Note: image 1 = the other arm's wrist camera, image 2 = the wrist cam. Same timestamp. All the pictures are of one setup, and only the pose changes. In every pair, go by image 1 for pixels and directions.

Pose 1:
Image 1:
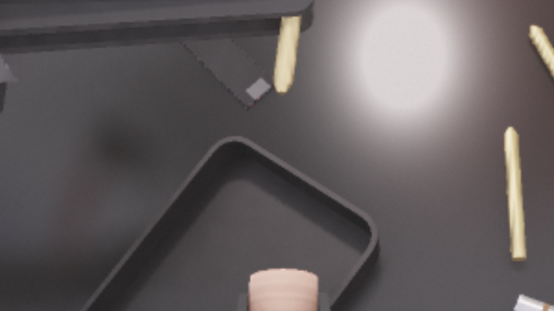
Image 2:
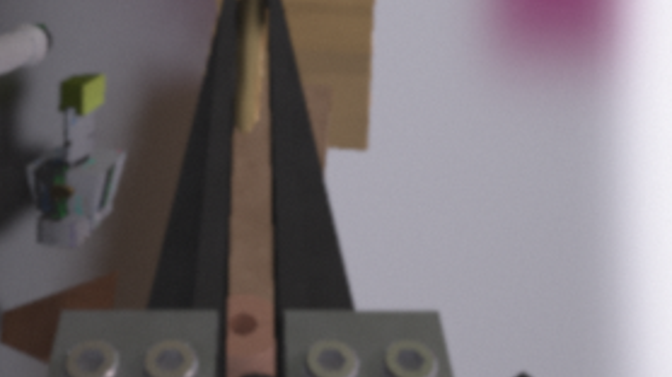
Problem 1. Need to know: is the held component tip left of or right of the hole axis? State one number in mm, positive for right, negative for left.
-1
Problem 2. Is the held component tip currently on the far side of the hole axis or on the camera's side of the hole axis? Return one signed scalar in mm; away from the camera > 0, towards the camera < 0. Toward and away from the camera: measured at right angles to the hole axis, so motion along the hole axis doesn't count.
0
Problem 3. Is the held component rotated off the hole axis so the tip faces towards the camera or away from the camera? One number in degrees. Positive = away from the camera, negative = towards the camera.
3.6

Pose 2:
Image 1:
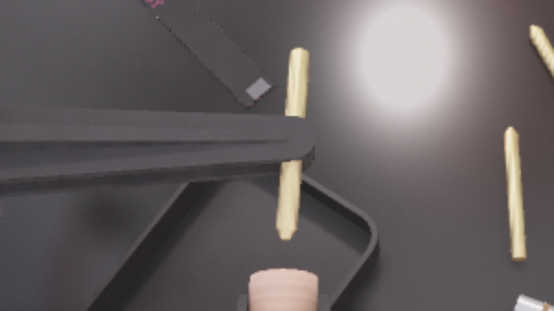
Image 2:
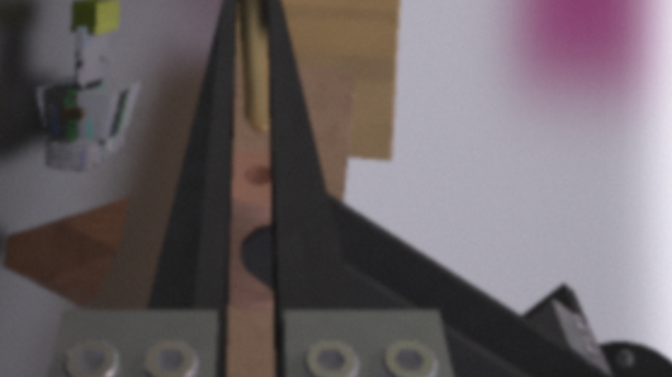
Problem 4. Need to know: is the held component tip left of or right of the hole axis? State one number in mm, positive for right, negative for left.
0
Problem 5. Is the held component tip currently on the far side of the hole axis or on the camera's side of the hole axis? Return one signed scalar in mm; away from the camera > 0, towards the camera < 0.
0
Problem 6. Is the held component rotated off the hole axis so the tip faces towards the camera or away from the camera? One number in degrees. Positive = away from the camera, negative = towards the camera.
-3.2

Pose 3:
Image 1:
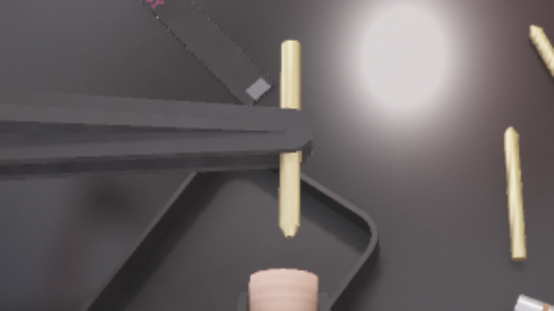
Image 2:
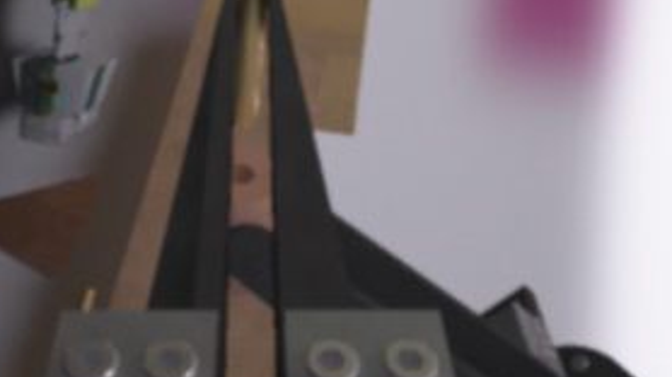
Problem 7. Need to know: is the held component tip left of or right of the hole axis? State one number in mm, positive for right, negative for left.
1
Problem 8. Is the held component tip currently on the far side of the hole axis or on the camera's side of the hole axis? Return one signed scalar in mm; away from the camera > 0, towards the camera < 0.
0
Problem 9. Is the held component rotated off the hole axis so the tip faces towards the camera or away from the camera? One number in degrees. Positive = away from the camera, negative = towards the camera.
-0.1

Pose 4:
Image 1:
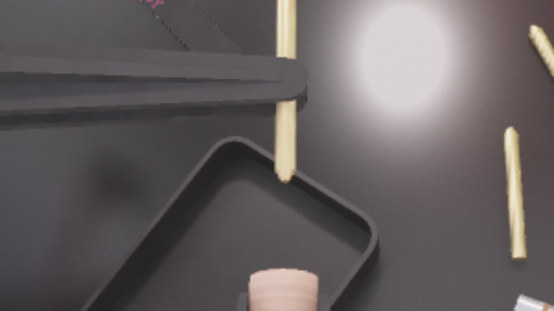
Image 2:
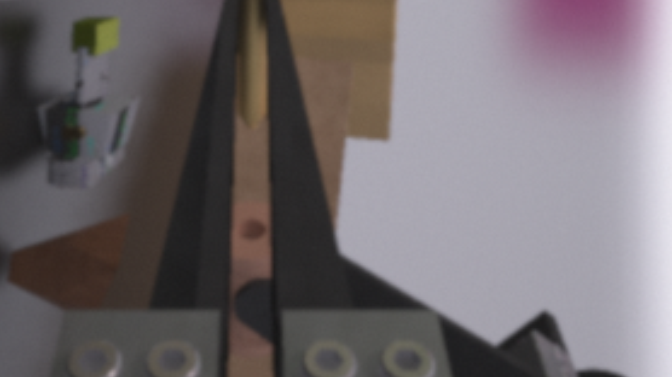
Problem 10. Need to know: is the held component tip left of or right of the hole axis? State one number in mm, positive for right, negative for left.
0
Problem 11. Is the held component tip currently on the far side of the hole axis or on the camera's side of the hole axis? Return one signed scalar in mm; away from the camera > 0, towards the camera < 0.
0
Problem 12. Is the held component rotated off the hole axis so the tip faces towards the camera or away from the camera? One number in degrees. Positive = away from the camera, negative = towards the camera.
0.0
